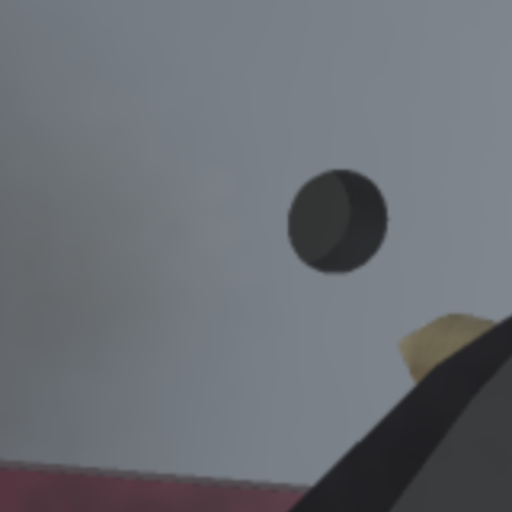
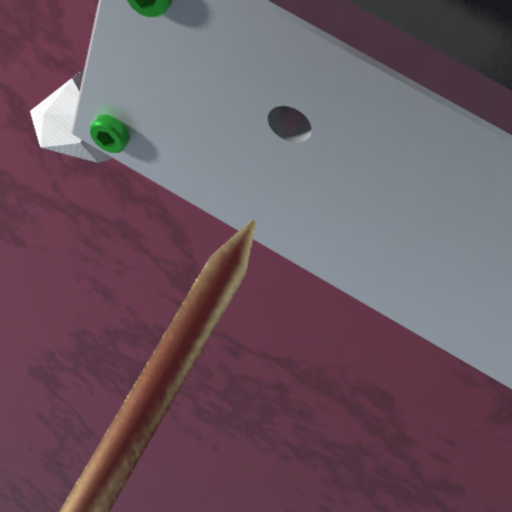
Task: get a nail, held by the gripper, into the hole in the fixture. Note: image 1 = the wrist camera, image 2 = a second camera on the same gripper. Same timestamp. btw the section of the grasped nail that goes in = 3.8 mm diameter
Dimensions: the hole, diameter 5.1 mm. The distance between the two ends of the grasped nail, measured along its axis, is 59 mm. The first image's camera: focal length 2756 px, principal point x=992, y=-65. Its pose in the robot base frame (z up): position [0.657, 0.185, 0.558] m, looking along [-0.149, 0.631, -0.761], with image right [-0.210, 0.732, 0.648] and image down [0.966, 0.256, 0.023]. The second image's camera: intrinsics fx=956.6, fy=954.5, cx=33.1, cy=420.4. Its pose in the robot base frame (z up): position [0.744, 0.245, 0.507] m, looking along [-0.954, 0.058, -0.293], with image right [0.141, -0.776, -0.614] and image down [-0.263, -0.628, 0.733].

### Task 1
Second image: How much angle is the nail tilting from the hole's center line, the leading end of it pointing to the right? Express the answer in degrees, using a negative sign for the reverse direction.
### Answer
-1
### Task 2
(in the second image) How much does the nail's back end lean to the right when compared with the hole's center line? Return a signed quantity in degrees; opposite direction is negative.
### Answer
1
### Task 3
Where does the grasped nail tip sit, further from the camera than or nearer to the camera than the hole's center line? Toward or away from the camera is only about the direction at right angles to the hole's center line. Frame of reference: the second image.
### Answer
nearer
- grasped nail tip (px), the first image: x=403, y=344
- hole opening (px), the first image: x=338, y=221
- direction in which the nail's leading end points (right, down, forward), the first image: [-0.54, 0.02, 0.84]
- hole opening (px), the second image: x=289, y=124
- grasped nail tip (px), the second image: x=253, y=221
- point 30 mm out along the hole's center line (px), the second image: x=154, y=338
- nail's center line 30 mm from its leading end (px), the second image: x=106, y=474
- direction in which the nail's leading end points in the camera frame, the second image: [0.50, -0.81, 0.29]
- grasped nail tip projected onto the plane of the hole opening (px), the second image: x=322, y=110
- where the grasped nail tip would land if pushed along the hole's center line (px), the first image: x=277, y=303
